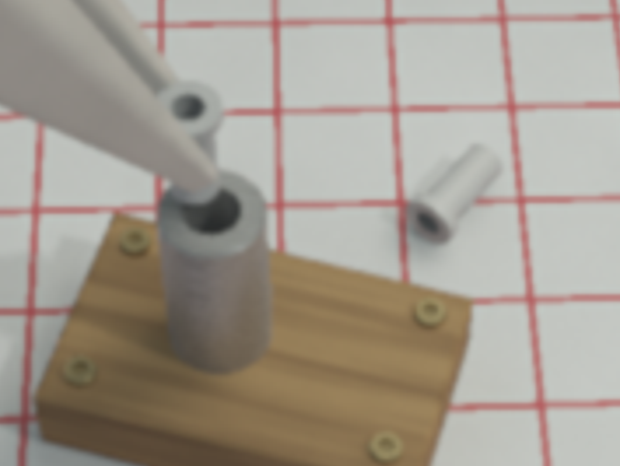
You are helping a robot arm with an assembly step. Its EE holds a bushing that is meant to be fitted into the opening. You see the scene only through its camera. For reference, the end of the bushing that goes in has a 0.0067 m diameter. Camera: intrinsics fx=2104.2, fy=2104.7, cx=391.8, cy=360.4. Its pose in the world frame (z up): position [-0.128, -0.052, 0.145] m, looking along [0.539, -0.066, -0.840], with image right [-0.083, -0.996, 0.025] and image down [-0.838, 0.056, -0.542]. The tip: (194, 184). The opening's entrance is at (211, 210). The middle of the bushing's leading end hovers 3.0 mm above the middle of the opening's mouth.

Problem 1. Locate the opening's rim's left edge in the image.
(180, 213)
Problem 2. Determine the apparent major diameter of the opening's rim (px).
62
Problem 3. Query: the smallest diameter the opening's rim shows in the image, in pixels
49
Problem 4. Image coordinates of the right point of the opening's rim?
(242, 208)
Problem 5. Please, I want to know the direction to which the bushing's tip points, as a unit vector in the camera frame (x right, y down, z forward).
[-0.03, 0.54, 0.84]
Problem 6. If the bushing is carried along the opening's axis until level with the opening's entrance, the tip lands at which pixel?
(195, 197)
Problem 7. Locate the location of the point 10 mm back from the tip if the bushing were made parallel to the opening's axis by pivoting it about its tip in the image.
(190, 137)
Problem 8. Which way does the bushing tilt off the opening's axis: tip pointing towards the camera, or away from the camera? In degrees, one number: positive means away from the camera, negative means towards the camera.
0.0
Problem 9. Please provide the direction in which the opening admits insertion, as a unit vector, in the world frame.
[0.00, 0.00, -1.00]
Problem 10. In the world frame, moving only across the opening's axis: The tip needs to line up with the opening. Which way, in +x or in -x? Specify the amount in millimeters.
2.3 mm -x
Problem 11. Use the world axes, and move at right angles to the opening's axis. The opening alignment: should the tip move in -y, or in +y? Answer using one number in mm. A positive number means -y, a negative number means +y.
2.0
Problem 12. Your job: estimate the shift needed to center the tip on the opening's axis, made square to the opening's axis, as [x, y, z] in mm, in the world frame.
[-2.3, -2.0, 0.0]
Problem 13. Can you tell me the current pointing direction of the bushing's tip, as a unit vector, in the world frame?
[0.00, 0.00, -1.00]
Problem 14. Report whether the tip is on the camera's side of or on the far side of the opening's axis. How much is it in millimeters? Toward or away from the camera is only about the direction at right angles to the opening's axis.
2.4 mm to the far side
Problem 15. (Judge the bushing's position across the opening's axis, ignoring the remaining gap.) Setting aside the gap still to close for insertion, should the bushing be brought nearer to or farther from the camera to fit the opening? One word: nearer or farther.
nearer
